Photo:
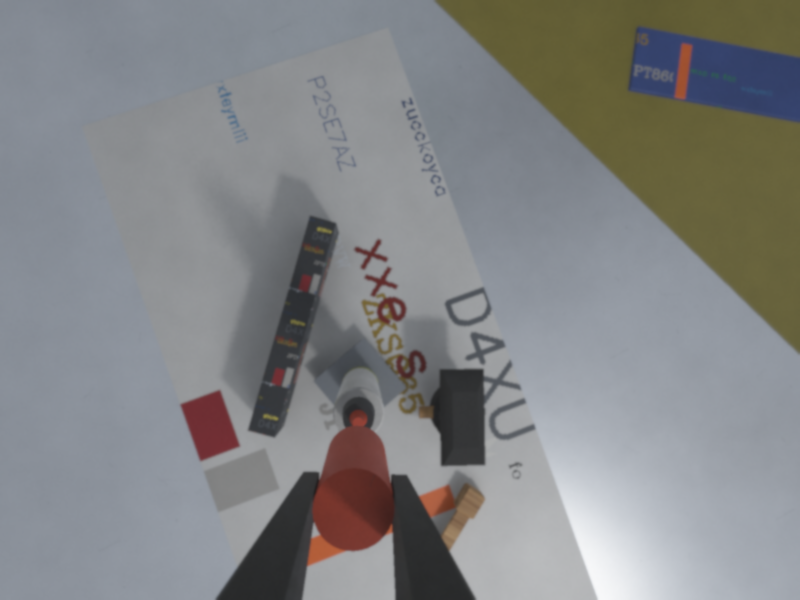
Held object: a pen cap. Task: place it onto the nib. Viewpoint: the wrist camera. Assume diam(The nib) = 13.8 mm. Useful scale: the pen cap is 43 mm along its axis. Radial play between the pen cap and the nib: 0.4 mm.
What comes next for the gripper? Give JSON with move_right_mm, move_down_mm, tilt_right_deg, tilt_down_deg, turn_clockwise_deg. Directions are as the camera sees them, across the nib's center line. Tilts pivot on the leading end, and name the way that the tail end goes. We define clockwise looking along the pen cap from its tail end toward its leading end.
{"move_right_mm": 0.0, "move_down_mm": 0.0, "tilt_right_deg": 0, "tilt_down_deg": 0, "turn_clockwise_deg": 0}

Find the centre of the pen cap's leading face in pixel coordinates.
[356, 454]

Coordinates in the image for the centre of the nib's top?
[358, 422]

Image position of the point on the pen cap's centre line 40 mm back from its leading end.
[354, 504]

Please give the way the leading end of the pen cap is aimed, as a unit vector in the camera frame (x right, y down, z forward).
[-0.06, 0.04, 1.00]

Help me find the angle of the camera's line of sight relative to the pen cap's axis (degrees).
14°

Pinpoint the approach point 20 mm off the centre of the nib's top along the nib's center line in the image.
[357, 434]

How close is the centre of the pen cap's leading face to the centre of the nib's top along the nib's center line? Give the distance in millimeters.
Can't tell exactly when looking along the axis: probably 43 to 64 mm. A look from the side would settle it.

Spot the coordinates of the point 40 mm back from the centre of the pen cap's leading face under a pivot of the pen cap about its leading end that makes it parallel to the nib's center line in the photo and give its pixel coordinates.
[354, 504]

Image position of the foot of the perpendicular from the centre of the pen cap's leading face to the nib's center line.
[356, 454]

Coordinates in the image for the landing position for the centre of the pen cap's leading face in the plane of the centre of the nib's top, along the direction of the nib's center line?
[358, 422]

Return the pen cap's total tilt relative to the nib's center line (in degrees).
0°
